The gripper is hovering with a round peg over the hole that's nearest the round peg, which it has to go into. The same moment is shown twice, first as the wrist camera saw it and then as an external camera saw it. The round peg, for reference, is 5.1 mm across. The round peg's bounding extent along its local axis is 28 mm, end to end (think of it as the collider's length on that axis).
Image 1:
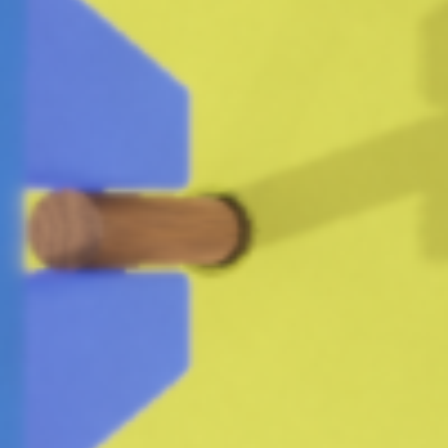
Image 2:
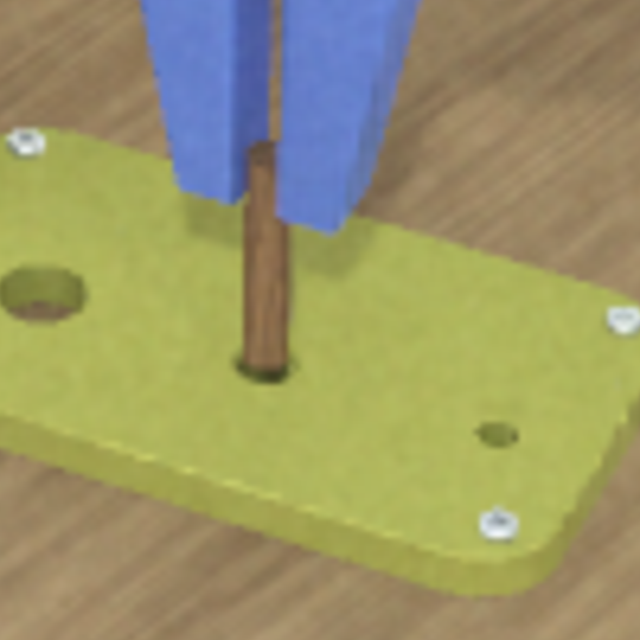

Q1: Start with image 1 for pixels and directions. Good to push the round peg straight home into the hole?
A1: Yes. It's lined up and straight, so guide it straight in.
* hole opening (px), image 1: (211, 230)
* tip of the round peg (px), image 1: (207, 230)
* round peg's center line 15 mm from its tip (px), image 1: (138, 230)
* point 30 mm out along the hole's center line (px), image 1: (58, 230)
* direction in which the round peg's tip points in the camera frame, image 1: [0.38, 0.01, 0.93]
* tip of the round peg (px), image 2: (265, 354)
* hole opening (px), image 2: (265, 362)
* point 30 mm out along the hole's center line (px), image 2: (269, 147)
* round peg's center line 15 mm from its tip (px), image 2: (267, 248)
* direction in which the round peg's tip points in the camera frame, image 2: [0.08, 0.84, 0.54]
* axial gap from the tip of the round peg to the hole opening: 1.2 mm
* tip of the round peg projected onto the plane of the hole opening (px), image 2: (265, 362)
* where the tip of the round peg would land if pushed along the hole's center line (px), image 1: (211, 230)
